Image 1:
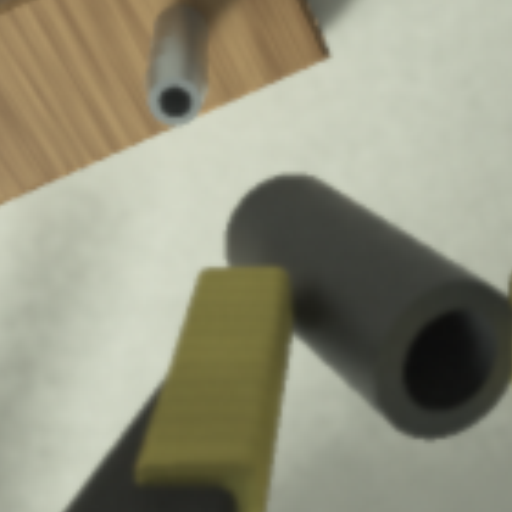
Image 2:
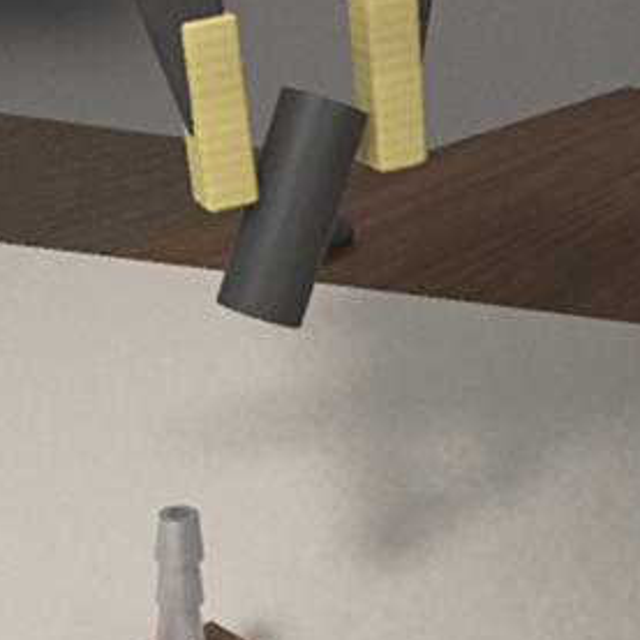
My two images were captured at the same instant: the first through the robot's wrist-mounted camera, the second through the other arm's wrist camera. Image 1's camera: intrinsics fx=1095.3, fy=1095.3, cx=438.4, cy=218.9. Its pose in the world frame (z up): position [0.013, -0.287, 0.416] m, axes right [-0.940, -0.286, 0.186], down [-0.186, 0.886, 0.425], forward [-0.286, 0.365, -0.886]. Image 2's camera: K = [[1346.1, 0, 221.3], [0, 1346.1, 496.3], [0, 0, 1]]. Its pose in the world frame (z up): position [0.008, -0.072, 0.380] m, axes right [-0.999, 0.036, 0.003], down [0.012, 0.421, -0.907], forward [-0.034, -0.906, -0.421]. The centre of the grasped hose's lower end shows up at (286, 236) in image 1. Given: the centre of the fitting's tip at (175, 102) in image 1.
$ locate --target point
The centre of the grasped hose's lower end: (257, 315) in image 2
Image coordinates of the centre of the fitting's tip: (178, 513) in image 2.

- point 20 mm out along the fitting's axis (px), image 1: (169, 171)
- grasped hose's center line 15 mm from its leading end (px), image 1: (360, 292)
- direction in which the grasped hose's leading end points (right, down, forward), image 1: [-0.51, -0.29, 0.81]
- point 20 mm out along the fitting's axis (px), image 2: (177, 381)
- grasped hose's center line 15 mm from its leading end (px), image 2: (292, 206)
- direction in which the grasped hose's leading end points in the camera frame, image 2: [-0.30, 0.93, 0.21]
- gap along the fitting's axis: 29.3 mm
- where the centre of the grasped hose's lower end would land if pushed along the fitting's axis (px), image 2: (254, 513)
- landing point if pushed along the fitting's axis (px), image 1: (270, 124)

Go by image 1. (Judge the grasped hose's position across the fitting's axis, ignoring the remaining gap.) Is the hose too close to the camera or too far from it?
Too far

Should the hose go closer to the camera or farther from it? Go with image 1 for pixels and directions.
Closer

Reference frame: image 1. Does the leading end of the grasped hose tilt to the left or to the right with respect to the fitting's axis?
left

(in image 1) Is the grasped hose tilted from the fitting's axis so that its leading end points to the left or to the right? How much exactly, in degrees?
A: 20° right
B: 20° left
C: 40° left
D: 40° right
B

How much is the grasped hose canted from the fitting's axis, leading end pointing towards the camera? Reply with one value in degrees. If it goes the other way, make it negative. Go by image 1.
-7

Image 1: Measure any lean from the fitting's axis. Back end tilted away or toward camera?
toward
